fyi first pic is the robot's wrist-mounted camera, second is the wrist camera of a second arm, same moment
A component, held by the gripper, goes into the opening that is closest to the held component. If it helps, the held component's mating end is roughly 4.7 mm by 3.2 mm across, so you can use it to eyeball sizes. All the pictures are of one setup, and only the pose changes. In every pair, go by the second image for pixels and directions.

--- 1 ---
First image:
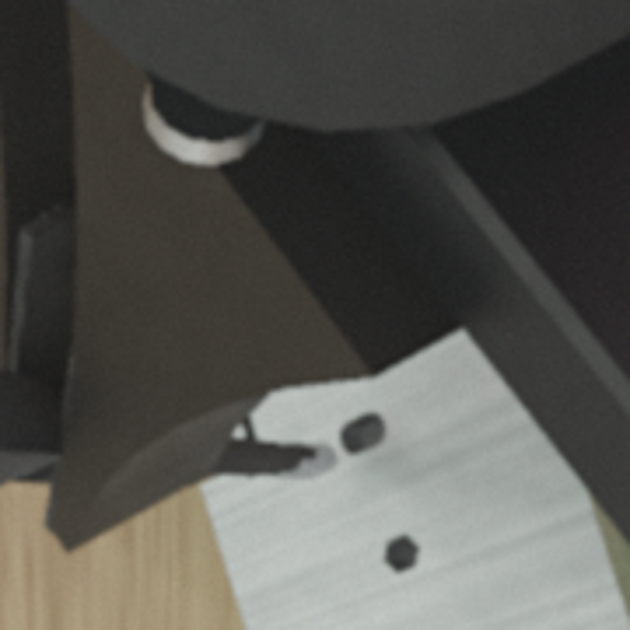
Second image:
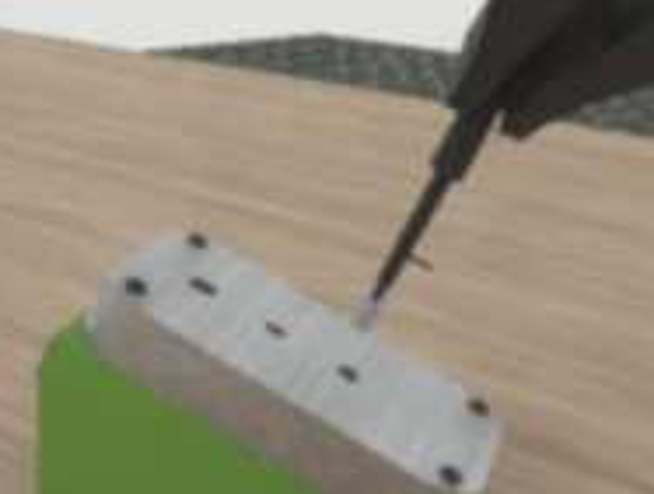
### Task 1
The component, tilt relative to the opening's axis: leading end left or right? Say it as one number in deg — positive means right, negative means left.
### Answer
0
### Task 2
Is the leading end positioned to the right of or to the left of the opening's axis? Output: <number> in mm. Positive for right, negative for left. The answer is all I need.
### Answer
-2.2
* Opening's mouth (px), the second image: (348, 373)
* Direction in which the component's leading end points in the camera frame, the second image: [-0.45, 0.85, 0.26]

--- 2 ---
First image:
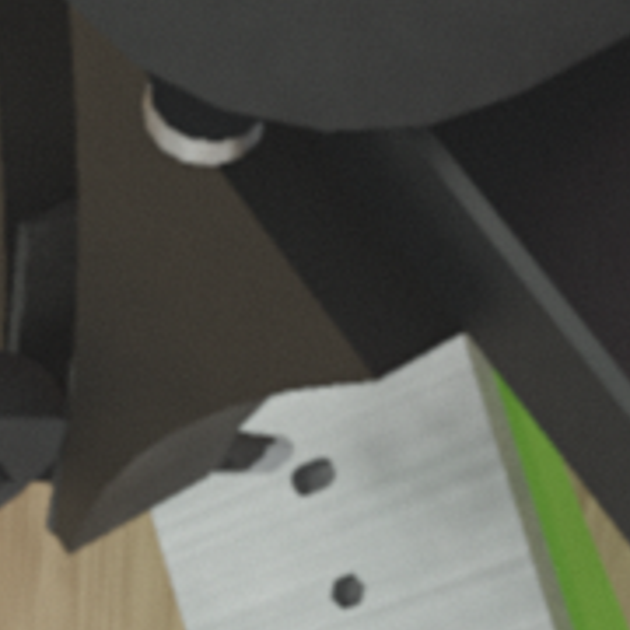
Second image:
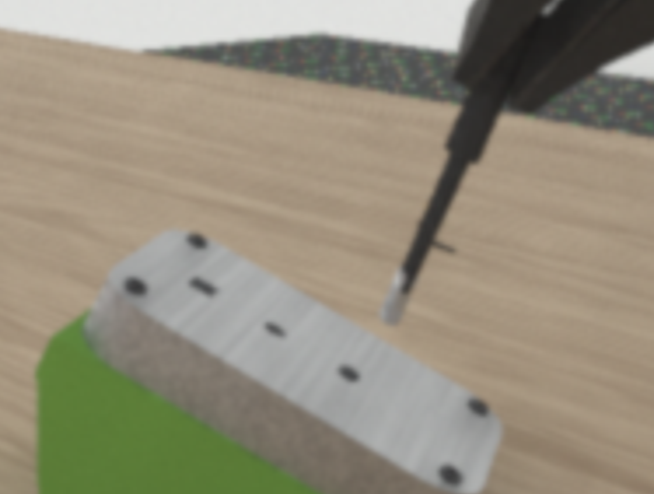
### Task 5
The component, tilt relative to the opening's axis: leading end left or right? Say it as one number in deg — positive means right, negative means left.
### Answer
5
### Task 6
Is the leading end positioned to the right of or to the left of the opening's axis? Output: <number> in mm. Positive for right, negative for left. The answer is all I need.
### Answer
1.4
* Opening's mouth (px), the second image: (348, 373)
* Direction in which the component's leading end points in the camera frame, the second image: [-0.38, 0.89, 0.25]

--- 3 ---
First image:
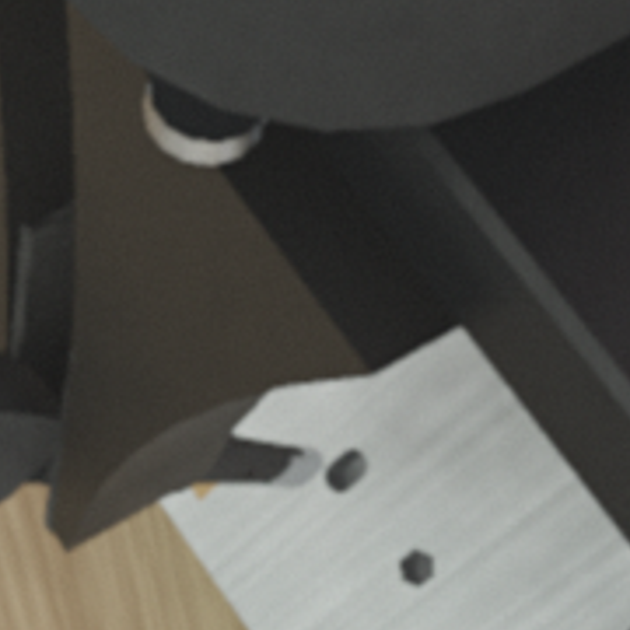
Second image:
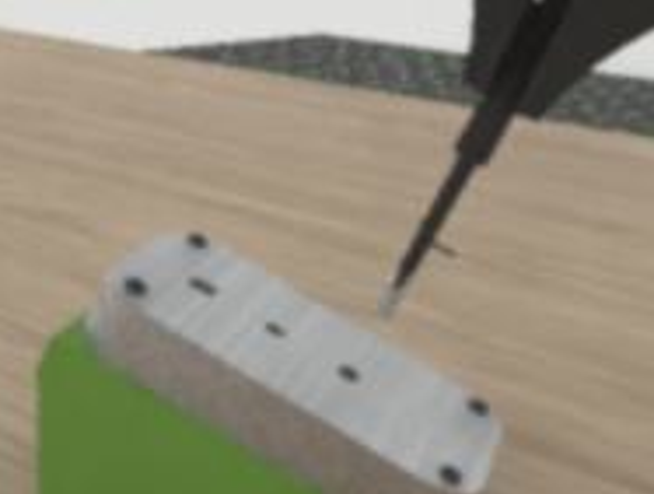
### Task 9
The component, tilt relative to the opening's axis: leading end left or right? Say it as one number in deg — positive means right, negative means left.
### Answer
0
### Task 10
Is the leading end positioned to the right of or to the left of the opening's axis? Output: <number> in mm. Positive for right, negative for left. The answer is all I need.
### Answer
0.0
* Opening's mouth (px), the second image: (348, 373)
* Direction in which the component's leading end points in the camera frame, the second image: [-0.45, 0.85, 0.26]
